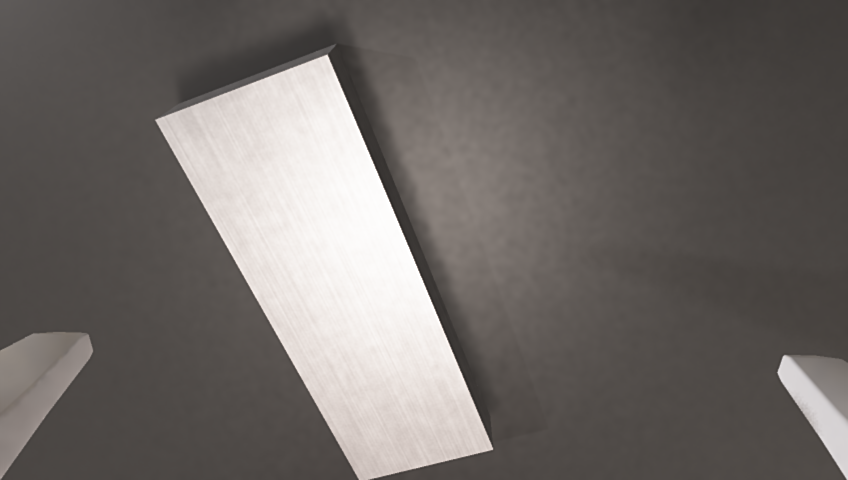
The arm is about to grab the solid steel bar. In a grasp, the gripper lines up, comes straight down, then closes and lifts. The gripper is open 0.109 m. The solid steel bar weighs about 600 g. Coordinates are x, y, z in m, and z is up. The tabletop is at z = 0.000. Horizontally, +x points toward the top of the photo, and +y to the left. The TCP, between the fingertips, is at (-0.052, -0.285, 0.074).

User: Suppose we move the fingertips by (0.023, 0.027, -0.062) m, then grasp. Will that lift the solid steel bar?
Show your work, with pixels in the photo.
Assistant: Open fingertips: (89, 99) and (558, 111)
Their height above the table: 0.012 m
Way in: clear.
The fingers overlap it by 0.003 m from their tips.
They meet a corner or a slope.
That's too steep for friction to hold.
Answer: No.

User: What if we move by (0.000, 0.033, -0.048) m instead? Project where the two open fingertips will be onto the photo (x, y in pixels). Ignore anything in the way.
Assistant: (54, 214) and (529, 227)
